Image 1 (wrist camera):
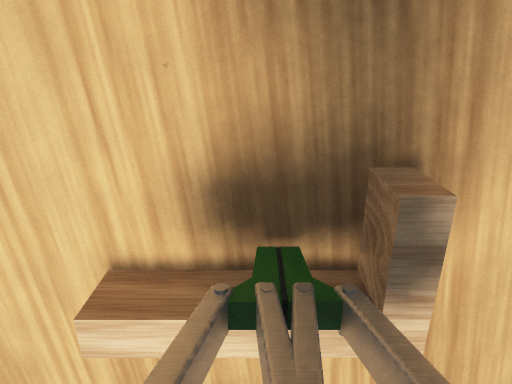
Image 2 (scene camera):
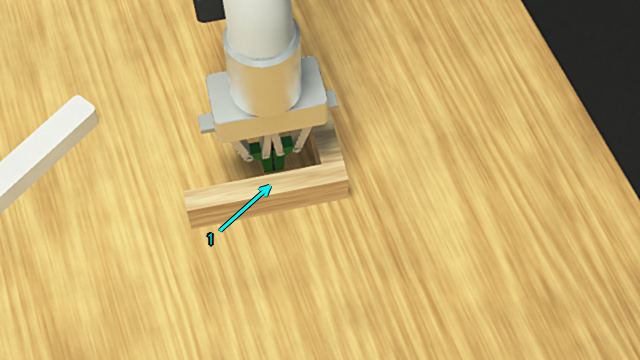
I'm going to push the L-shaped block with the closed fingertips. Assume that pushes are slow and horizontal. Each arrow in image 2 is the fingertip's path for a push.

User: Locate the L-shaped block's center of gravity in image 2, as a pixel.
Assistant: (283, 181)
